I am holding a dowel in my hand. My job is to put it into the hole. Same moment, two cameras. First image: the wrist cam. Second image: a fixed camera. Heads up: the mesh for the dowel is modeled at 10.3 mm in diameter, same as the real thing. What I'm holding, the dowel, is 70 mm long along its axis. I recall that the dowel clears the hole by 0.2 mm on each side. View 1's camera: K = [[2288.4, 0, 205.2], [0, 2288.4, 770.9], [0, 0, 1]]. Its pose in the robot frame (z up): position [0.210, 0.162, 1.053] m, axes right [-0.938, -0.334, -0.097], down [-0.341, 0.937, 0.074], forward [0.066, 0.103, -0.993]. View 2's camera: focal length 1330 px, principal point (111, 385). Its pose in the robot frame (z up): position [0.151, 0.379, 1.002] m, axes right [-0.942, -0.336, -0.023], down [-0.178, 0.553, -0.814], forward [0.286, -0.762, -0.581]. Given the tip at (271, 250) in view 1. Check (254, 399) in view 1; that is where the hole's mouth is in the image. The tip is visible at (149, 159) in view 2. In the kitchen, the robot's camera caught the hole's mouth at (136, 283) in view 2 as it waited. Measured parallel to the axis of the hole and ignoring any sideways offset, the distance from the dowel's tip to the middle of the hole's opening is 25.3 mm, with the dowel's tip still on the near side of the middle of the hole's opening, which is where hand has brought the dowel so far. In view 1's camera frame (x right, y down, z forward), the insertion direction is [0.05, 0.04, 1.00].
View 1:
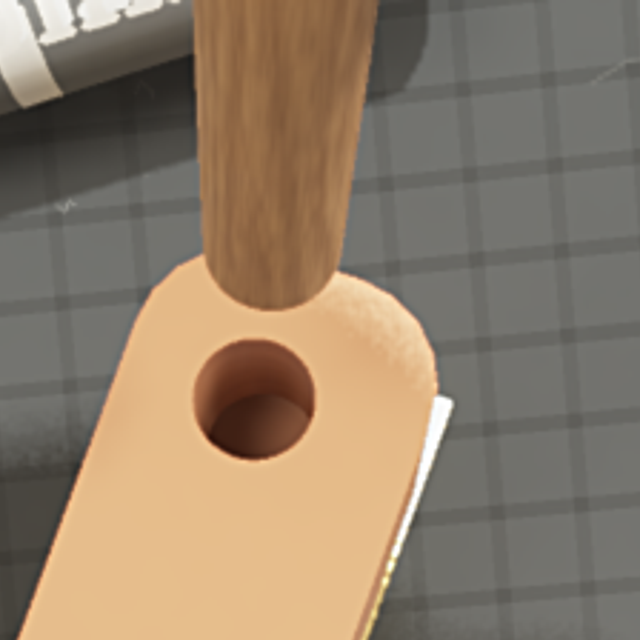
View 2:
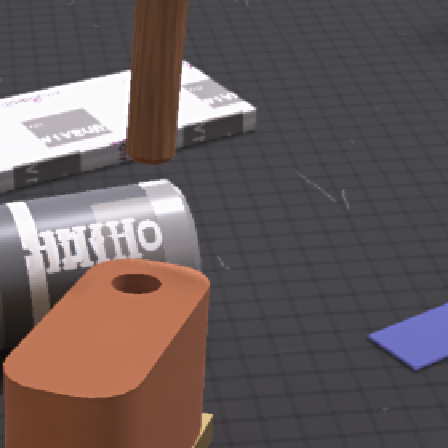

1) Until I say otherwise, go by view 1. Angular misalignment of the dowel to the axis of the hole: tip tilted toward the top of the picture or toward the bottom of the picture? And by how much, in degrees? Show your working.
Tip at (271, 250)
30 mm back along its center line: (280, 92)
If it were straight, that would be at (259, 118)
The difference has a component of 25.9 px toward the top of the picture
At about 16.06 px/mm, that's 25.9 / 16.06 = 1.6 mm
Its rear end leans asin(1.6 / 30) = 3° that way, so its tip points toward the bottom of the picture
Final answer: Down, 3 degrees
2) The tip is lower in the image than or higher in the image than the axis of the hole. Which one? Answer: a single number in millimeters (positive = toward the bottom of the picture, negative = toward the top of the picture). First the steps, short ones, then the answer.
Tip at (271, 250), hole at (254, 399)
Gap along the axis ≈ 25.3 mm
Pushed straight in, it lands at (279, 330)
Its miss has a component of 68.9 px toward the top of the picture
Scale that way ≈ 11.59 px/mm
Offset = 68.9 / 11.59 = 5.9 mm
Final answer: -5.9
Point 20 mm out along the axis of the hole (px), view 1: (245, 346)
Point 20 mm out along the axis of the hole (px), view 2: (139, 193)
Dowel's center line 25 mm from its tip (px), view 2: (159, 36)
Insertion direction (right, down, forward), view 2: [-0.02, 0.88, 0.48]
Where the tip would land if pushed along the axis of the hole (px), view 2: (145, 272)
